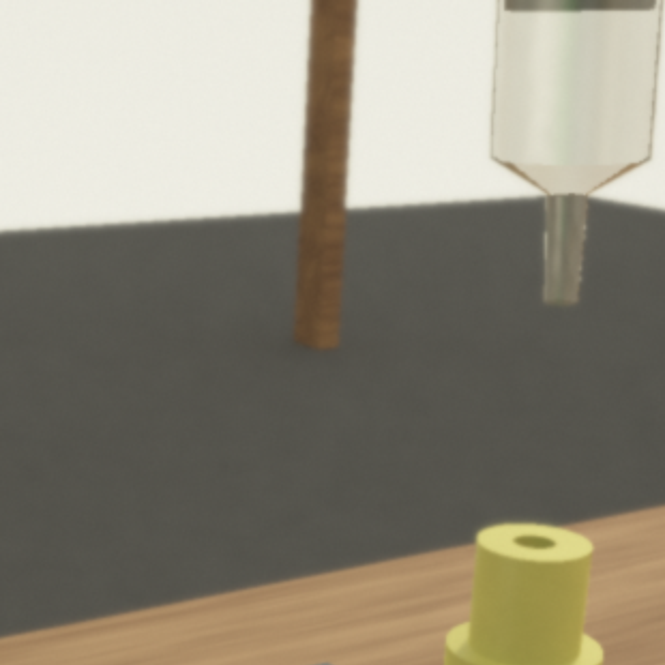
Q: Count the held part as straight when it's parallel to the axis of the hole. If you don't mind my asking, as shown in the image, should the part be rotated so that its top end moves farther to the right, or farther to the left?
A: Its top end should move 2° farther to the right.
